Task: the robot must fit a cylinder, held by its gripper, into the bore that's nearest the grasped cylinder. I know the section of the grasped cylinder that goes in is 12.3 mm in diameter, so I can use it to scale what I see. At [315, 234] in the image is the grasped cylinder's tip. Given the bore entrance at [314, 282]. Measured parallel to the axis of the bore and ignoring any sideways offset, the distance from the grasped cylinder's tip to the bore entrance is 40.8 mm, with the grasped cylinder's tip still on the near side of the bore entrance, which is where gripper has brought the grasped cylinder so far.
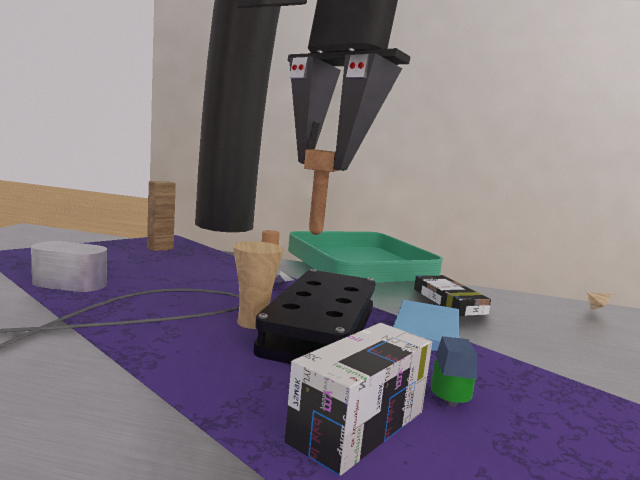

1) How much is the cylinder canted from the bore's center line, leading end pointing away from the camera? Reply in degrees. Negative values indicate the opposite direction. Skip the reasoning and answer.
1

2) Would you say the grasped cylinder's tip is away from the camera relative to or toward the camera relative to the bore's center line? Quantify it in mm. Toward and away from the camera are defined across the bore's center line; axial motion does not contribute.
Unclear from this view: somewhere between 0.0 mm and 13.0 mm away. I'd look again from closer, or from another side.
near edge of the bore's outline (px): [313, 285]
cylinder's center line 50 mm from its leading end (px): [321, 174]
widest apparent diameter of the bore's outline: 15 px
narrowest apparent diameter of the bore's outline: 4 px
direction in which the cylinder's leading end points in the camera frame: [-0.10, 0.97, 0.22]
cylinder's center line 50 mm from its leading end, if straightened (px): [321, 174]
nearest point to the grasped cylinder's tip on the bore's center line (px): [318, 235]
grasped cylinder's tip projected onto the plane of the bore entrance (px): [311, 281]
